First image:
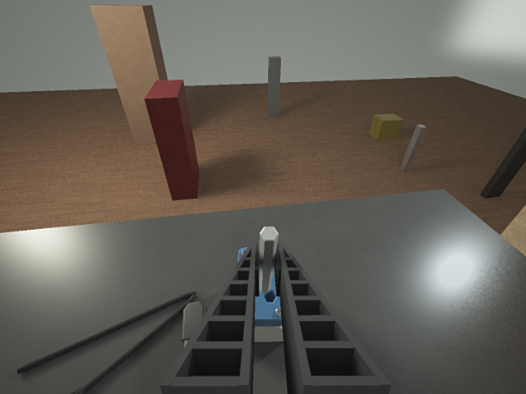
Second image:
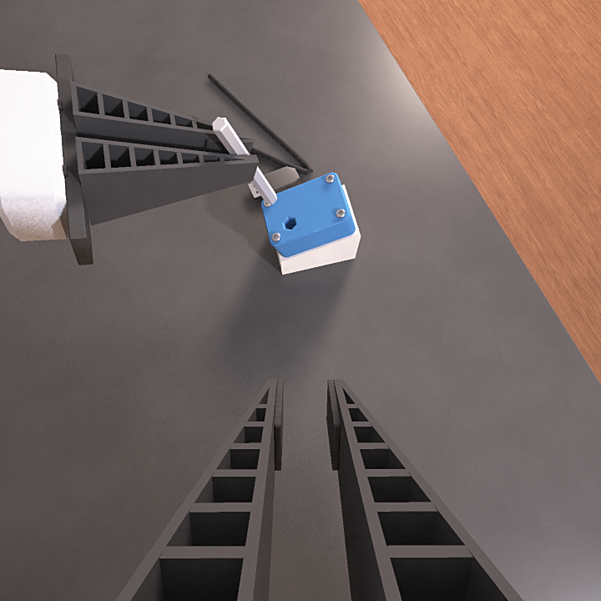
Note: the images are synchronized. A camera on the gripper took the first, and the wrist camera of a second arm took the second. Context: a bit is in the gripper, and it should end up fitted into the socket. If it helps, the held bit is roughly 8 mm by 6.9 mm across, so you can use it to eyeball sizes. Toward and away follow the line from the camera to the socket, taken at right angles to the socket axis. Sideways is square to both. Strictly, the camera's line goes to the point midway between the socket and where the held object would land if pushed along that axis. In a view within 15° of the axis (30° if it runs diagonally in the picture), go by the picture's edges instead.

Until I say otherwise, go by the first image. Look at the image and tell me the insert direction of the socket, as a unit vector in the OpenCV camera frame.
[-0.01, 0.58, 0.81]

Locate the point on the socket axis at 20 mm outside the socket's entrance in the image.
x=270, y=288

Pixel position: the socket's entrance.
x=270, y=296

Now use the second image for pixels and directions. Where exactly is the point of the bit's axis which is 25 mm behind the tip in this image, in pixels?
x=256, y=178

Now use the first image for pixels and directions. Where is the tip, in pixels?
x=264, y=287

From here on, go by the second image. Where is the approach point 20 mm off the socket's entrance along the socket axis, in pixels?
x=279, y=210

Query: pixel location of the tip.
x=271, y=199

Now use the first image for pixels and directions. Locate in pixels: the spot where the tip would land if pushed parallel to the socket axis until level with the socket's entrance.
x=264, y=298

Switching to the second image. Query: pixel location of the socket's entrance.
x=289, y=223

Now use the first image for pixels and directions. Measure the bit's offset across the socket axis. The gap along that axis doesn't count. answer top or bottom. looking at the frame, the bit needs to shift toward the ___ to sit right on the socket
top

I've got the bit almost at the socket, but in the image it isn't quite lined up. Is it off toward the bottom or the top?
bottom

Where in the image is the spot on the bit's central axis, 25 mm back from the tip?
x=265, y=274

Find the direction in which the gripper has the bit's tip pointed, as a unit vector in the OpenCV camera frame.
[-0.02, 0.60, 0.80]

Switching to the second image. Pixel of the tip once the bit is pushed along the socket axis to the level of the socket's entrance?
x=286, y=218
